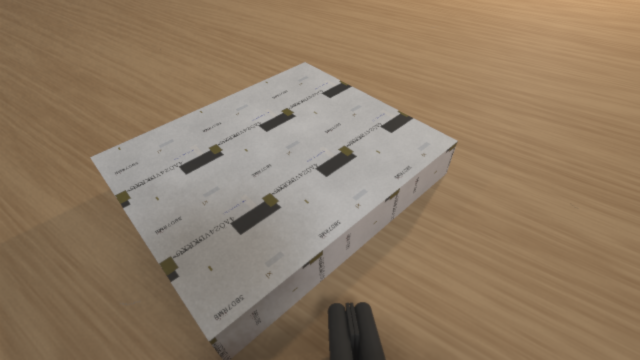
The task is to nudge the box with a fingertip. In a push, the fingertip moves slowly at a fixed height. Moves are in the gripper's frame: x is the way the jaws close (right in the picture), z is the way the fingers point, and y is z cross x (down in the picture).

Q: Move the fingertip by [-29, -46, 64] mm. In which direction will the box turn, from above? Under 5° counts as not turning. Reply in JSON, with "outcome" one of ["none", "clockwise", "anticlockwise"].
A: {"outcome": "none"}
